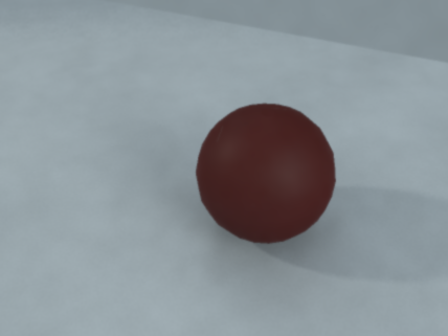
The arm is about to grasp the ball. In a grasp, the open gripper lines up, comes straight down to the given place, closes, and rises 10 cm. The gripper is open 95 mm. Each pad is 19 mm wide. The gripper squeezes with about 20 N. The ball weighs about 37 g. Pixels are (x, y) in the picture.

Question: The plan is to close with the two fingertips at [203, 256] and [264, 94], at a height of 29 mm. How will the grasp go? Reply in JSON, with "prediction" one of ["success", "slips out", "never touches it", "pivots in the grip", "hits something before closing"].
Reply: {"prediction": "success"}
